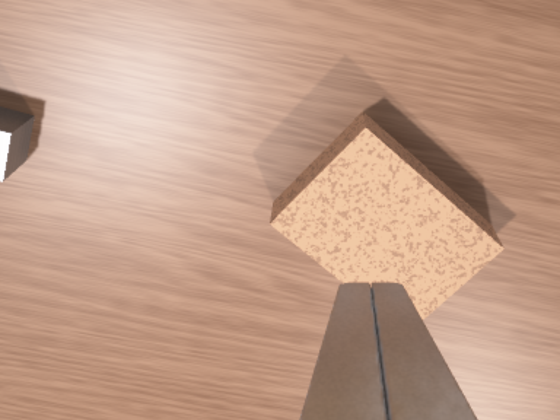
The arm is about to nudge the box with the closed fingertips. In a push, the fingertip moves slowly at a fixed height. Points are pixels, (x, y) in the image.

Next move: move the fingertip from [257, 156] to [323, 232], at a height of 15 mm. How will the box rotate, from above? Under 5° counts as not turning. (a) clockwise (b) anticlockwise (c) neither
b
